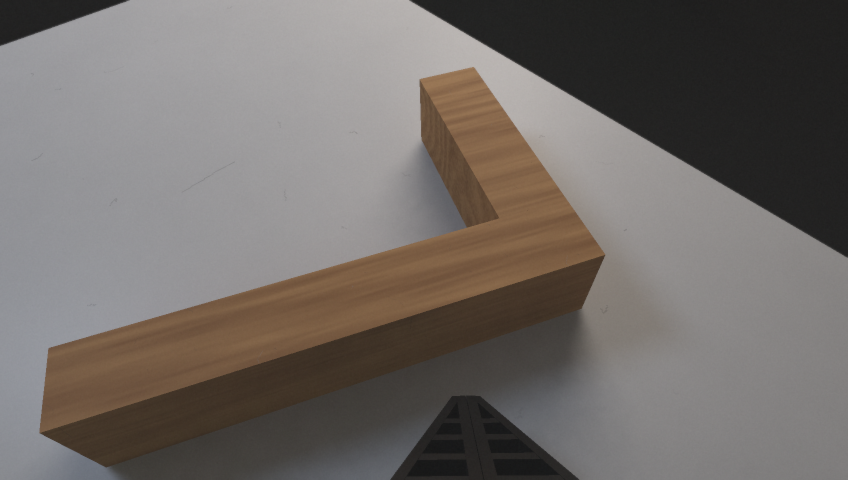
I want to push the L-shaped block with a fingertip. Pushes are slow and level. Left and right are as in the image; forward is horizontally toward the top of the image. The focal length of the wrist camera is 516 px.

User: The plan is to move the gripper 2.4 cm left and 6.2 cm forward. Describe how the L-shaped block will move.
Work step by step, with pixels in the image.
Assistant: The push goes from (466, 415) to (392, 250).
In the image, it goes mostly up.
The center of mass is at (400, 263). Projected to the push's height, it's at (401, 267).
The push's line passes through the center of mass.
Pushing up, through the center of mass, slides it with almost no turn.
Answer: It slides along with almost no turn.
